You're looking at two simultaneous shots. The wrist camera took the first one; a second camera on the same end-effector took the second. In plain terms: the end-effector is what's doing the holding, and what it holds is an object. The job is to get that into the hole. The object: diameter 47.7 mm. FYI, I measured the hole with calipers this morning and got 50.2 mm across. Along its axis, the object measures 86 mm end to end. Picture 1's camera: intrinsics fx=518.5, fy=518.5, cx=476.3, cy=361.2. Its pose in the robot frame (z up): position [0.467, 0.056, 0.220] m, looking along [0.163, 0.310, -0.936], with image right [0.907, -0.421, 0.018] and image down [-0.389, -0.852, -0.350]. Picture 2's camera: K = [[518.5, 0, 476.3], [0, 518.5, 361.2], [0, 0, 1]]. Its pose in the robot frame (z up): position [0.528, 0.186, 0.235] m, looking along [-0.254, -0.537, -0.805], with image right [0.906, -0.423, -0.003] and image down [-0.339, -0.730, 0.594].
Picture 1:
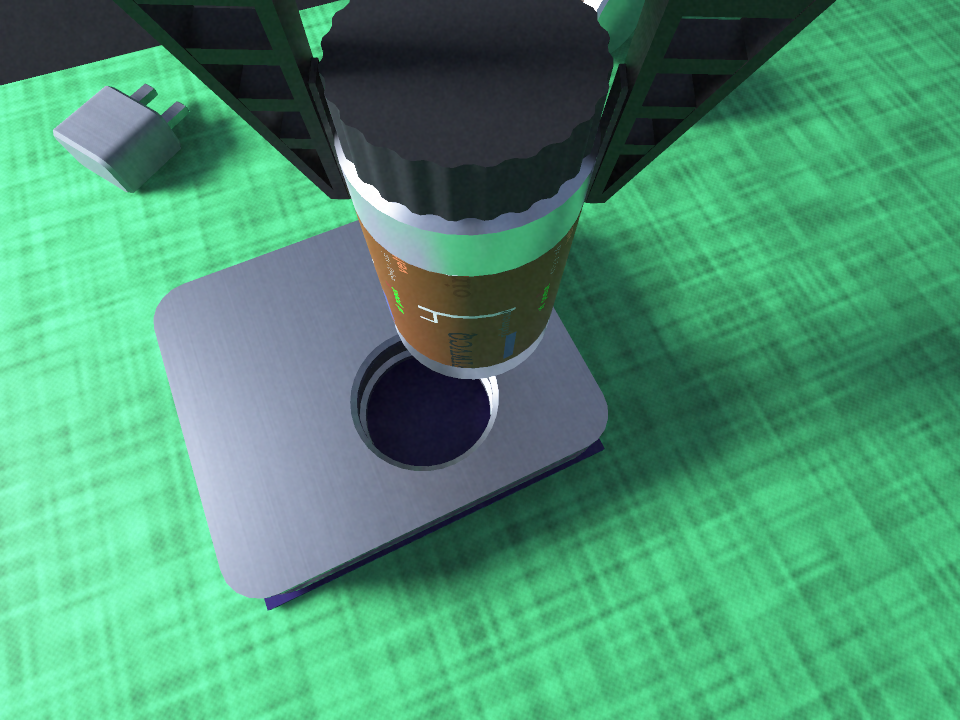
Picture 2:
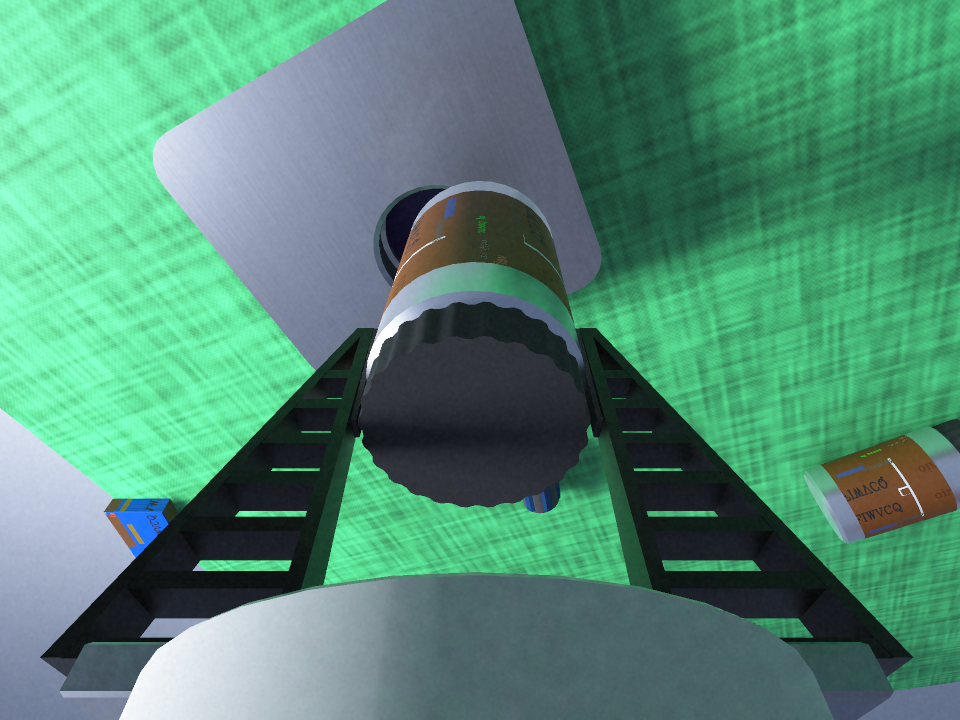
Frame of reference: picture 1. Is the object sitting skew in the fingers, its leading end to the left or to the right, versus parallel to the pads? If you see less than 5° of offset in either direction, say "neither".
neither
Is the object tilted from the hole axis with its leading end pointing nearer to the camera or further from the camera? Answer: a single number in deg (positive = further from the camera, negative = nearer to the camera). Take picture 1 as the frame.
-1
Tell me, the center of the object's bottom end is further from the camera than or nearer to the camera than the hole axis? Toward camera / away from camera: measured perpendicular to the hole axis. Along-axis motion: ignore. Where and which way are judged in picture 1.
further
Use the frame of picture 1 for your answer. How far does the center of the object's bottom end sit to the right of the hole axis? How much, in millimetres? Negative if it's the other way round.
+18.5
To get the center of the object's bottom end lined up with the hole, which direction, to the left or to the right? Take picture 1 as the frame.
left
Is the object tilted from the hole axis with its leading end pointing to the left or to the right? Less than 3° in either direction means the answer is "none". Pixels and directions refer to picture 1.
none
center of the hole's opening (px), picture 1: (424, 396)
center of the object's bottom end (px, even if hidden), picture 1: (471, 308)
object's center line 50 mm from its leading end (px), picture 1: (469, 204)
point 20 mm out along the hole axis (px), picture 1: (420, 379)
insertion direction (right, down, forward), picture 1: [-0.02, 0.35, 0.94]
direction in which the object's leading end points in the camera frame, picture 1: [0.00, 0.36, 0.93]
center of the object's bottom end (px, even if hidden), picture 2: (480, 252)
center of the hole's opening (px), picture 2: (439, 251)
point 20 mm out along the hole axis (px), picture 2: (436, 273)
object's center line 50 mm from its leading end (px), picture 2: (477, 333)
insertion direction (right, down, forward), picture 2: [0.00, -0.59, 0.80]
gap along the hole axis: 38.0 mm
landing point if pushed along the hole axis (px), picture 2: (480, 210)
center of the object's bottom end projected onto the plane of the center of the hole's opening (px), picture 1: (470, 353)
